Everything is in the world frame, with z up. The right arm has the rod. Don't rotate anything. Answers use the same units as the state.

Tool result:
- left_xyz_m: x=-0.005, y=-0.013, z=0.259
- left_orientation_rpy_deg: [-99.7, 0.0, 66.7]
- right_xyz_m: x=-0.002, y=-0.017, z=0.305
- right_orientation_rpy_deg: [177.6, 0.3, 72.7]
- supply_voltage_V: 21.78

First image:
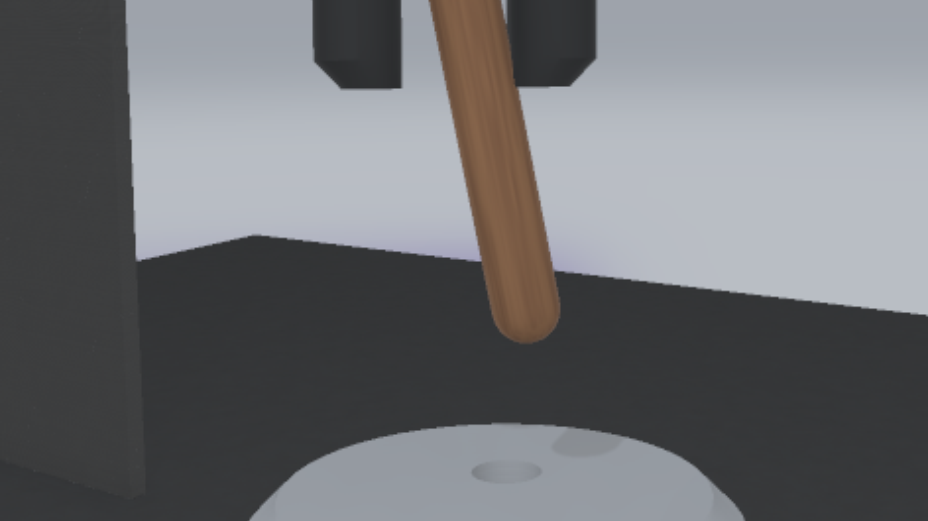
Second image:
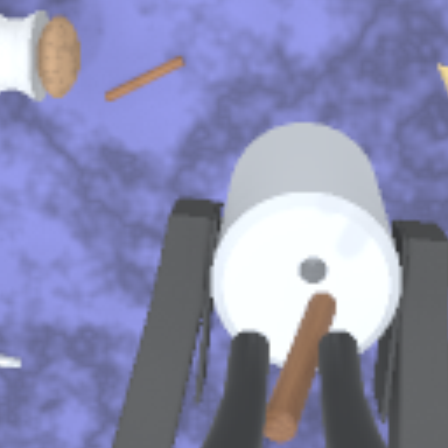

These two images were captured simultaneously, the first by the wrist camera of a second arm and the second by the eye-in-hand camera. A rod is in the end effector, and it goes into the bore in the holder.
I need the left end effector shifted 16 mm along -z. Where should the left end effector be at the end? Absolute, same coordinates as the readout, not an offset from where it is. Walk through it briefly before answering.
Now at x=-0.005, y=-0.013, z=0.259
Move by x=0.000, y=0.000, z=-0.016
x: -0.005 + 0.000 = -0.005
y: -0.013 + 0.000 = -0.013
z: 0.259 - 0.016 = 0.243
Final answer: x=-0.005, y=-0.013, z=0.243

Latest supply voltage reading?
21.78 V
